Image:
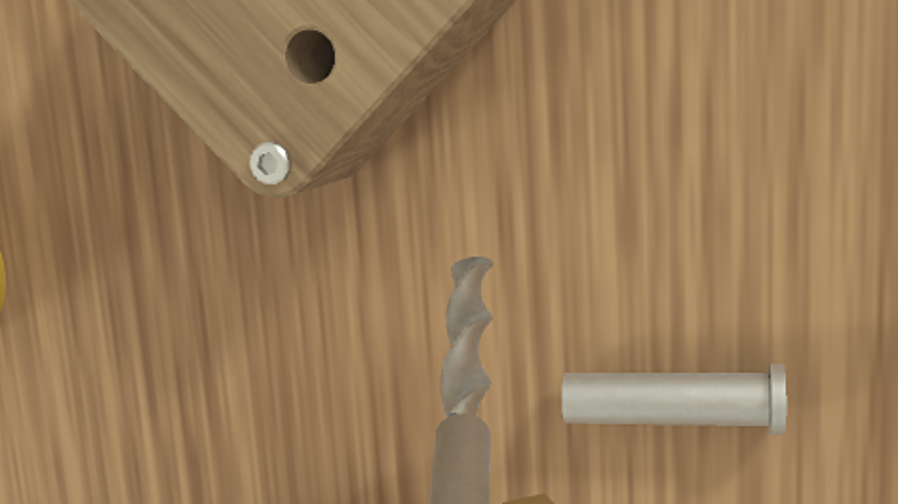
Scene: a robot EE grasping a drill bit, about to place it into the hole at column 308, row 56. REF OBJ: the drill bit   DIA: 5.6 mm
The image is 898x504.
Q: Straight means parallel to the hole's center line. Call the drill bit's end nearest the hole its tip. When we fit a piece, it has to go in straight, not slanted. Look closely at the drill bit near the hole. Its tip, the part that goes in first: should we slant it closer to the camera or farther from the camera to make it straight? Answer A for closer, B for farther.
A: A

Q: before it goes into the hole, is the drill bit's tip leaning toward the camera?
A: no

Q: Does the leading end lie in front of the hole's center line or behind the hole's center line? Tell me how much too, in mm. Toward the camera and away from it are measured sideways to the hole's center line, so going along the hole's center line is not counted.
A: In front, 16.7 mm

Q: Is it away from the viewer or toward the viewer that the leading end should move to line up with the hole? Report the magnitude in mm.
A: Away, 16.7 mm

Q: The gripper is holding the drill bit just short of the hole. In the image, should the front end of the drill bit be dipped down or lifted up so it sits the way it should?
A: down

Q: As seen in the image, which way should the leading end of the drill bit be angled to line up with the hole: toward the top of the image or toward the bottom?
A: bottom

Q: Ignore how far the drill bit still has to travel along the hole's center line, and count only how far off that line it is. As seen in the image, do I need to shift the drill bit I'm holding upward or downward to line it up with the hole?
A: upward

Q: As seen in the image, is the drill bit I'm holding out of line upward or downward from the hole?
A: downward
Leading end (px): (472, 265)
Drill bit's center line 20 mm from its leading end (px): (467, 348)
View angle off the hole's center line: 21°
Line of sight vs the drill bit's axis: 28°

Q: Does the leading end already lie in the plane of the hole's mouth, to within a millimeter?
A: No
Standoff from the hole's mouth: 8.9 mm
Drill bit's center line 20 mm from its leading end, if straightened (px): (434, 296)
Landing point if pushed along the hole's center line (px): (486, 254)
